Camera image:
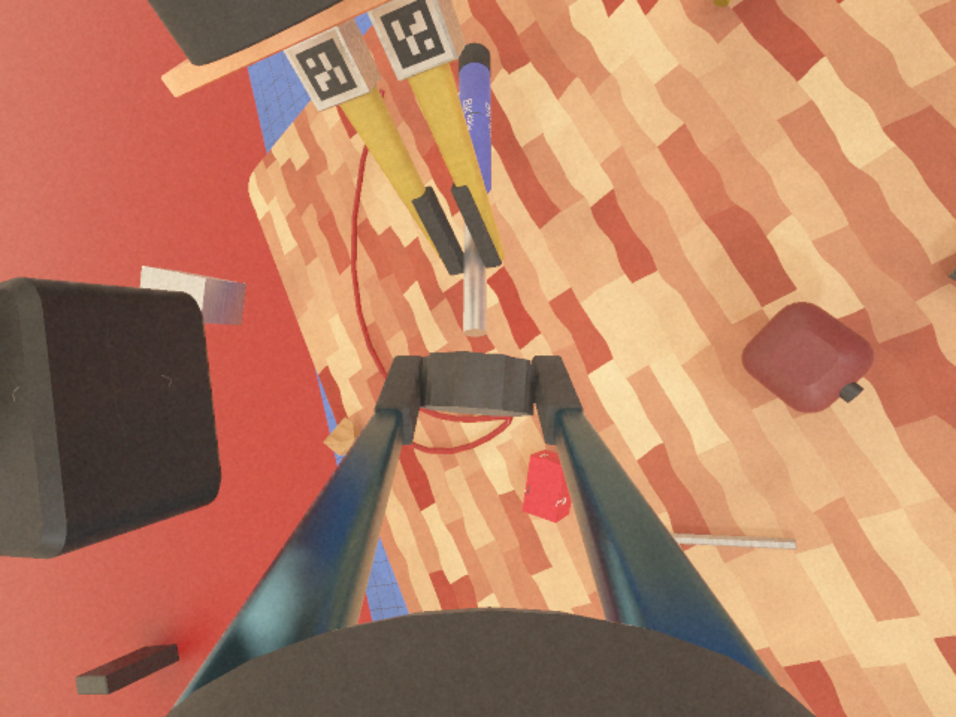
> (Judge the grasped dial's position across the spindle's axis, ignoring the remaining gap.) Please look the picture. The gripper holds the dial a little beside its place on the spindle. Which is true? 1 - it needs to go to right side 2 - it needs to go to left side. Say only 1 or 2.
2
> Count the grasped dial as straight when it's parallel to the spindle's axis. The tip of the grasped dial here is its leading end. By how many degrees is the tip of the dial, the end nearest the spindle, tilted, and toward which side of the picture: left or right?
4° to the right
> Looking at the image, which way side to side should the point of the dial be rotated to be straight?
Left
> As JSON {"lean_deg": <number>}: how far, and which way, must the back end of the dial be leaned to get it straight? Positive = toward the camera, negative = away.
{"lean_deg": 7}
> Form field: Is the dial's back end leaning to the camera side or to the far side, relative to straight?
The back end leans 7° to the far side.
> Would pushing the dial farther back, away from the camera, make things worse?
No
